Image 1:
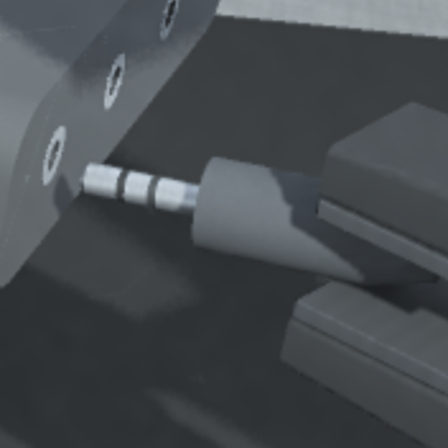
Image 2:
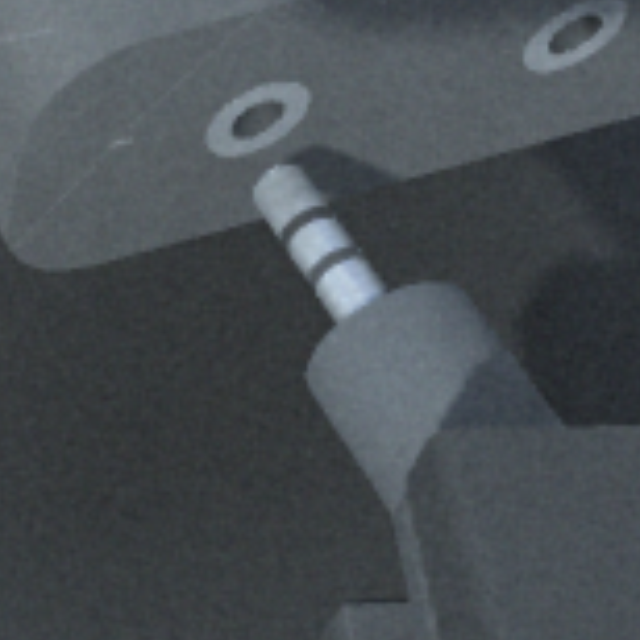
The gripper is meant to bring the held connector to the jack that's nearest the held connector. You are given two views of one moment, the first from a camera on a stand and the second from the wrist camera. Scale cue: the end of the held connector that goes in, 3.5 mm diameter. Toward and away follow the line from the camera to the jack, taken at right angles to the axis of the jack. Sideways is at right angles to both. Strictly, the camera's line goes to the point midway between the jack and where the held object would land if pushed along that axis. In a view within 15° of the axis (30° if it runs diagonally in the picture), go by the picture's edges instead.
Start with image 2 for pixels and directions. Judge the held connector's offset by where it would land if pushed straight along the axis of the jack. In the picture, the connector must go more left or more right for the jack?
More right
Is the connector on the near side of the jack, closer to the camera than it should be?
No
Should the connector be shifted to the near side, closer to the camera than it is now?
Yes
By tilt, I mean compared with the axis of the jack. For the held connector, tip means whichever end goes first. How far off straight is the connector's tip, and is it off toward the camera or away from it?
5°, away from the camera
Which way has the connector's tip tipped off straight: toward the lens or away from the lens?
Away from the lens, by 5°.
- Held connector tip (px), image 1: (83, 177)
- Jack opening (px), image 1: (53, 155)
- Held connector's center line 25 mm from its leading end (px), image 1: (306, 223)
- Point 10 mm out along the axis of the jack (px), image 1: (138, 182)
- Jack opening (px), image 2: (257, 119)
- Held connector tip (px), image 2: (274, 180)
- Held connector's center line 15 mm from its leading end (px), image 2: (396, 355)
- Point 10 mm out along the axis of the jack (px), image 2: (331, 240)
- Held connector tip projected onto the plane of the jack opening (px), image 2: (245, 133)
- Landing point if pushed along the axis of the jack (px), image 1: (50, 166)
